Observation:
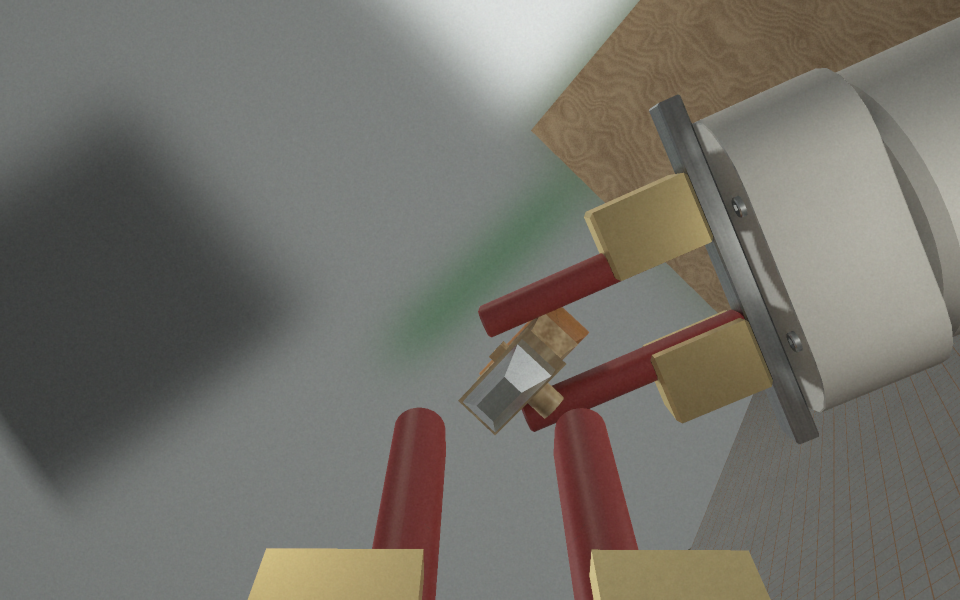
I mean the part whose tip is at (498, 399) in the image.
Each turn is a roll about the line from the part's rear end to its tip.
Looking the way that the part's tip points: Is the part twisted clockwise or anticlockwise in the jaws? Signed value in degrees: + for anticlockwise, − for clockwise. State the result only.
-24
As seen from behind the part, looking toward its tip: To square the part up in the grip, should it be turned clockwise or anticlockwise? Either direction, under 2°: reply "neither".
anticlockwise
